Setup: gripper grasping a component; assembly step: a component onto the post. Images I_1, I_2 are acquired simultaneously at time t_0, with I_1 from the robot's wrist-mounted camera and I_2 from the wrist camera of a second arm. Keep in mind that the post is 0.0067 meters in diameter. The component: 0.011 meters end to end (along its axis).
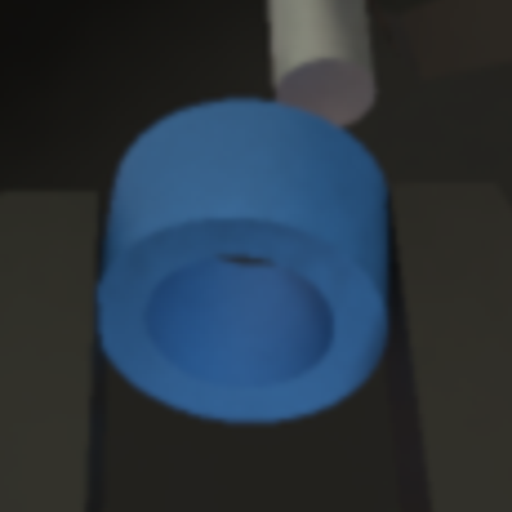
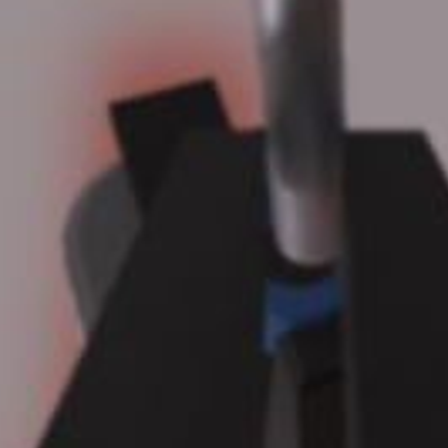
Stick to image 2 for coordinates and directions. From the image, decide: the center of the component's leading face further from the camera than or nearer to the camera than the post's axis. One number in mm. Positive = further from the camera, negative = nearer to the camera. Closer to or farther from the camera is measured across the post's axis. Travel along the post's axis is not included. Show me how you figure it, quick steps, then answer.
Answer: Image 2: leading end at x=296, y=234, post at x=312, y=231
Image 1: leading end at x=252, y=202, post at x=325, y=94
Let g be the gap along the axis, d the offset away from image 2's camera, and s the offset to the right in image 2
s ≈ -1.6 mm
In image 2 it looks 0.2 mm out along the axis: 0.48 g - 0.88 d - 0.01 s = 0.2
In image 1 it looks 6.4 mm out along the axis: 0.71 g + 0.11 d + 0.7 s = 6.4
Solving: g = 9.8 mm, d = 5.1 mm
Answer: 5.1
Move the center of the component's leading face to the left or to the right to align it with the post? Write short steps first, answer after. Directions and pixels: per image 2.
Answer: Leading end at x=296, y=234, post at x=312, y=231
Gap along the axis ≈ 9.7 mm
Pushed straight on, it lands at x=292, y=184
Its miss has a component of 16.9 px to the left
Scale that way ≈ 10.77 px/mm
Offset = 16.9 / 10.77 = 1.6 mm
Answer: right
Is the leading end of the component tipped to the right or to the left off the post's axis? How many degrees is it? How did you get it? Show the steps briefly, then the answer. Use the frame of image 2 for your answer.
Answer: Leading end at x=296, y=234
10 mm back along its center line: x=290, y=273
If it were straight, that would be at x=300, y=279
The difference has a component of 10.0 px to the left
At about 9.57 px/mm, that's 10.0 / 9.57 = 1.0 mm
Its back end leans asin(1.0 / 10) = 6° that way, so its leading end points to the right
Answer: right, 6°
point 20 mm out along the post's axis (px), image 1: x=347, y=329
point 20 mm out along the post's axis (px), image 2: x=319, y=324
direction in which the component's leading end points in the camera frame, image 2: [0.07, -0.54, -0.84]
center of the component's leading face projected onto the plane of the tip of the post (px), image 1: x=246, y=94
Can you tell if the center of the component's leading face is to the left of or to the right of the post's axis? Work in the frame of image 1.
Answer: left
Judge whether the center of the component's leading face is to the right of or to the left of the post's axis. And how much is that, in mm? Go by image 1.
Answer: left, 5.3 mm
